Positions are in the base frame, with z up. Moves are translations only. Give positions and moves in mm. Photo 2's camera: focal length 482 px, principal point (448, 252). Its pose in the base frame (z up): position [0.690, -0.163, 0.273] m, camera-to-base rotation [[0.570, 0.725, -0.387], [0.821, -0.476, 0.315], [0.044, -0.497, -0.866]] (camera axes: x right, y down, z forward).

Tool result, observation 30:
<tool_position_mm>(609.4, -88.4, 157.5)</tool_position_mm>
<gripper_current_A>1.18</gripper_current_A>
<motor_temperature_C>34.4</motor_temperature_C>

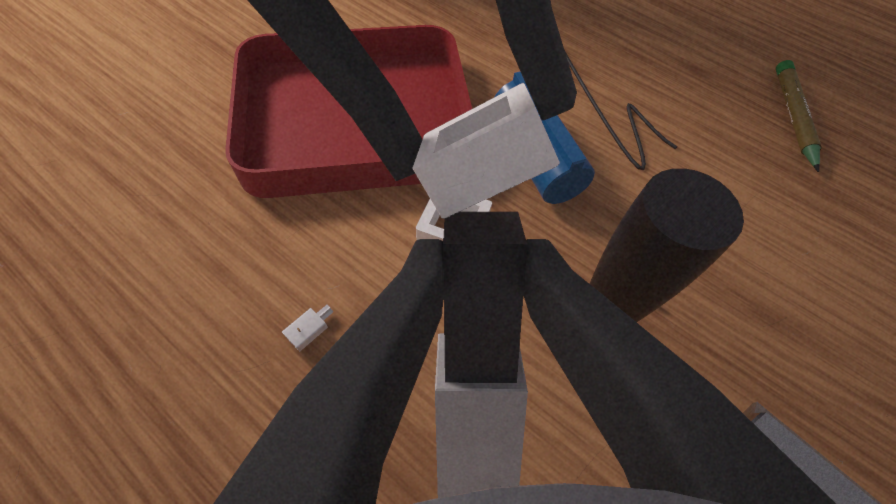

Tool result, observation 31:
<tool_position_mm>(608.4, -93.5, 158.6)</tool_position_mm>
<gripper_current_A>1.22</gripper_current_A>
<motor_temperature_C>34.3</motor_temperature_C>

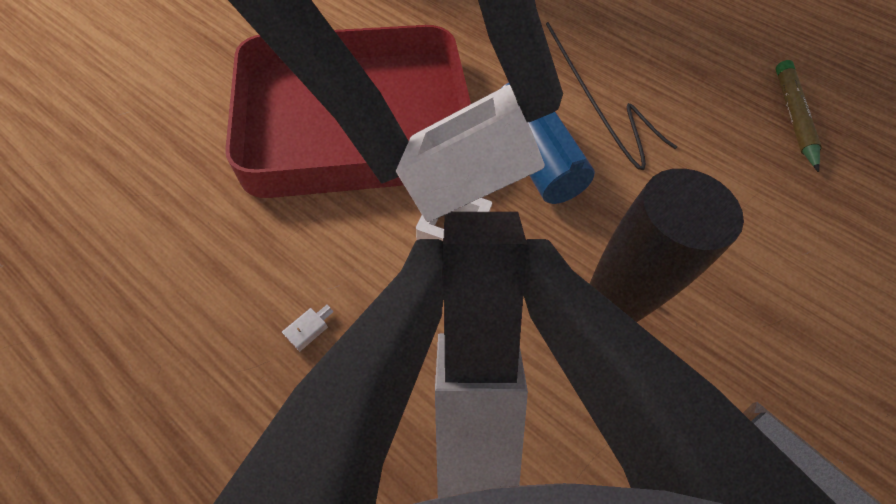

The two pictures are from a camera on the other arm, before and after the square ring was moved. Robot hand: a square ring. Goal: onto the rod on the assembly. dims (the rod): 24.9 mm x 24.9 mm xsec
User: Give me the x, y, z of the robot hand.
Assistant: (608.4, -93.5, 158.6)

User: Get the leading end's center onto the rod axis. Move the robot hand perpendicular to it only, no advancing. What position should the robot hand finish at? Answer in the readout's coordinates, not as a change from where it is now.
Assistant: (615.8, -99.4, 164.6)
